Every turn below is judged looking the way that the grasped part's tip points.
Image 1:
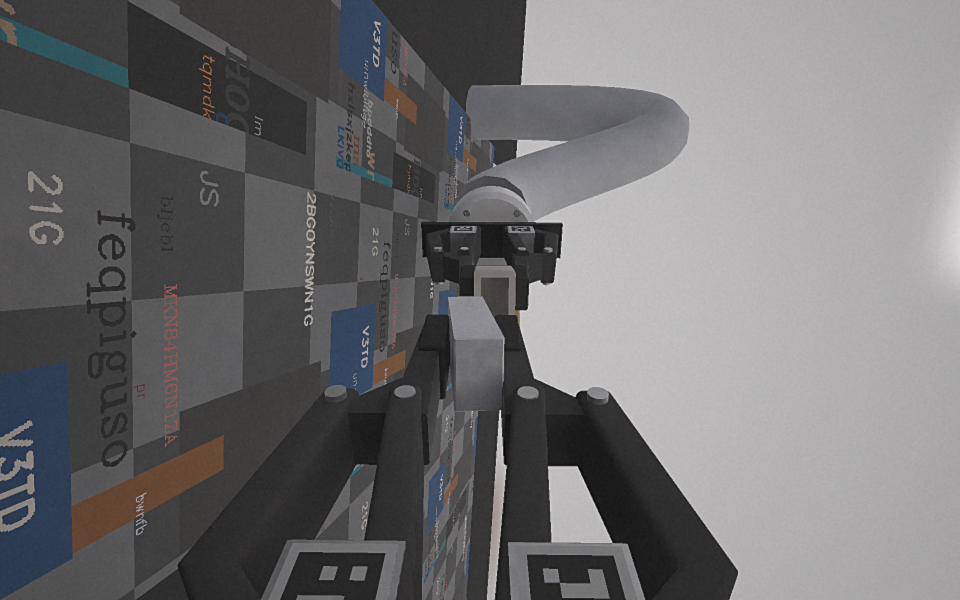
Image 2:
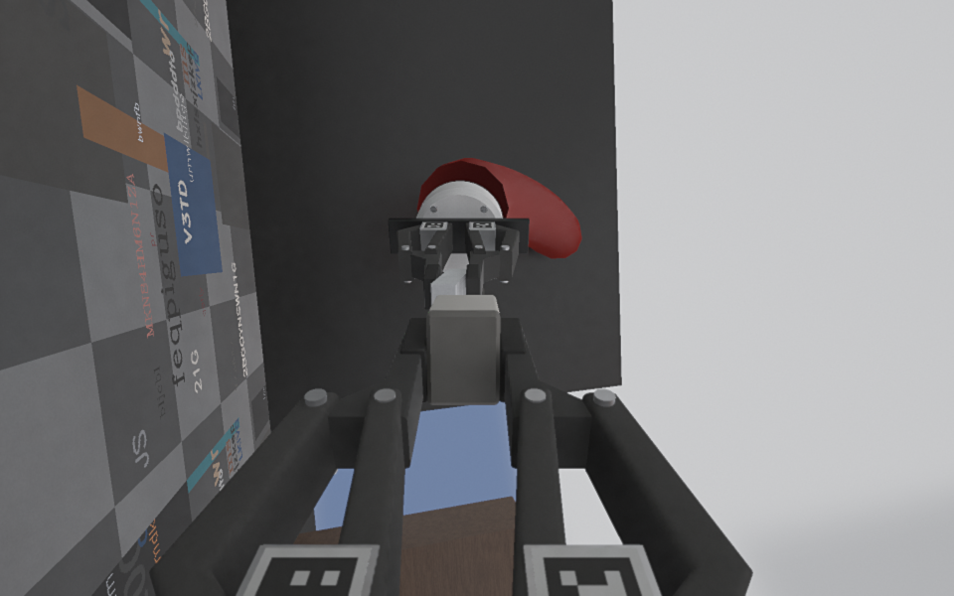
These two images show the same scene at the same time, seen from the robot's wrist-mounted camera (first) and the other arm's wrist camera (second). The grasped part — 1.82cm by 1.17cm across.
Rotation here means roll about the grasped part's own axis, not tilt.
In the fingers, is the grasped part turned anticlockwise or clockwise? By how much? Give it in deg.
0°
